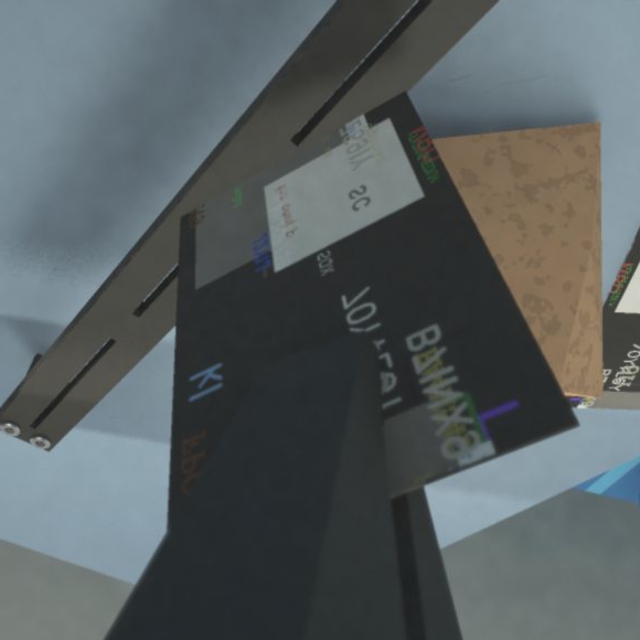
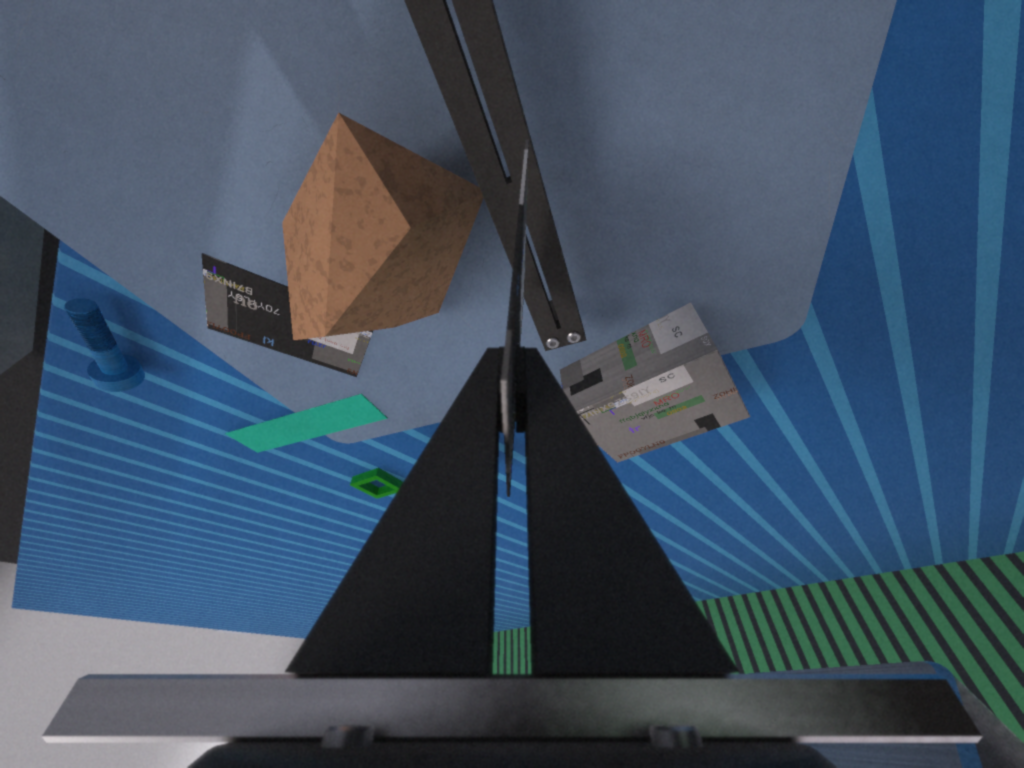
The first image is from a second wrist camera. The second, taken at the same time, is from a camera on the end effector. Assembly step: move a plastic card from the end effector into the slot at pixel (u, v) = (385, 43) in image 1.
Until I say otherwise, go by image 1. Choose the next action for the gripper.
Tilt the plastic card's back end 7.8° left, pivoting on its tip. Turn it 20.1° counterclockwise, as seen from its back end. Shift the plastic card 20.0 mm right and 18.9 mm closer to the camera. Then guide it straight in.
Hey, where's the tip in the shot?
(288, 158)
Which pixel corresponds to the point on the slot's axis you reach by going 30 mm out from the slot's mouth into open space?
(396, 109)
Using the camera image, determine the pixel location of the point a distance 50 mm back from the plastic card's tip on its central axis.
(317, 313)
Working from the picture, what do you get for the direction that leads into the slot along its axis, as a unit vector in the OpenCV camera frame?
[0.00, -0.74, 0.67]
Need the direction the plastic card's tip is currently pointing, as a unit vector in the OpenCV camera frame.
[-0.14, -0.74, 0.66]
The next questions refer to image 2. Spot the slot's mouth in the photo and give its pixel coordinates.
(542, 280)
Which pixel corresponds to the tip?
(524, 227)
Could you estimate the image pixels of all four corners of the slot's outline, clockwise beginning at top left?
(518, 219), (524, 217), (561, 327), (556, 329)
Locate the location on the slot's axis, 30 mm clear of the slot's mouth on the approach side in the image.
(547, 325)
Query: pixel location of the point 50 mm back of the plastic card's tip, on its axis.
(516, 331)
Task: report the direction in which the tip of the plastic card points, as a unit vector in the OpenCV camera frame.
[0.07, -0.81, 0.58]
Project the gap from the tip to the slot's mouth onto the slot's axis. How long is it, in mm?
8.5 mm
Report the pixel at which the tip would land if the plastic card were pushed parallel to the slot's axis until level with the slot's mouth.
(524, 216)
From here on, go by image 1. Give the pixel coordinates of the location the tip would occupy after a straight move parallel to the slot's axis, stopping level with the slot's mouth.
(289, 139)
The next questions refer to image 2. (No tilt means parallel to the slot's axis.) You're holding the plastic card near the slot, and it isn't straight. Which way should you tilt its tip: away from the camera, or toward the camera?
away
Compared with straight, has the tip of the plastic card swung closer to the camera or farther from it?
closer
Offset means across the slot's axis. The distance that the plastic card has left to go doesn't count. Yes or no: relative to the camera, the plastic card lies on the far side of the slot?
No
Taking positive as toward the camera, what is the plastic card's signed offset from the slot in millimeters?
+27.1 mm
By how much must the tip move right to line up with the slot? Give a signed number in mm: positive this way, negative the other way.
5.0
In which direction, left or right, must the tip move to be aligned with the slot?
right
